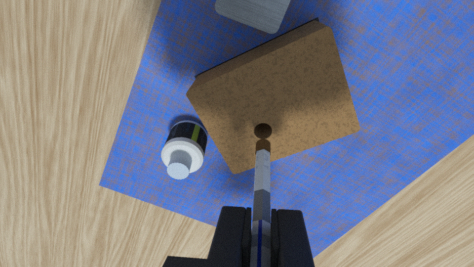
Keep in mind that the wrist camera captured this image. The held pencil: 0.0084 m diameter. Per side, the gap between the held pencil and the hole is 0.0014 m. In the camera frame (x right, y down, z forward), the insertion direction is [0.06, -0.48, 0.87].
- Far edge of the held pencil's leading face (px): (263, 147)
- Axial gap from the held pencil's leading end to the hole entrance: 13.8 mm
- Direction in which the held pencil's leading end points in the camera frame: [0.10, -0.60, 0.80]
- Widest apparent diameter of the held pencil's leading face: 11 px
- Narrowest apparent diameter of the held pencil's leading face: 9 px
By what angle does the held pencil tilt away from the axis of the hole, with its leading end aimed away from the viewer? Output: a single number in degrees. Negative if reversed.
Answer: -7.6
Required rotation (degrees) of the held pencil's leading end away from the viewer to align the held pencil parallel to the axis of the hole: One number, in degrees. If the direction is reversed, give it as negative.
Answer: 7.6
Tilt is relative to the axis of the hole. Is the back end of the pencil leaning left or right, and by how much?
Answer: Left, 2.8°
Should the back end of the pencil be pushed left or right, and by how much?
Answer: Right, 2.8°
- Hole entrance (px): (263, 131)
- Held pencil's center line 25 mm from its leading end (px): (262, 175)
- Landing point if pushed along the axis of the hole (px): (262, 132)
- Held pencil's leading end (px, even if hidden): (263, 143)
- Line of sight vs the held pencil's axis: 38.8°
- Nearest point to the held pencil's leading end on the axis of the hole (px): (263, 142)
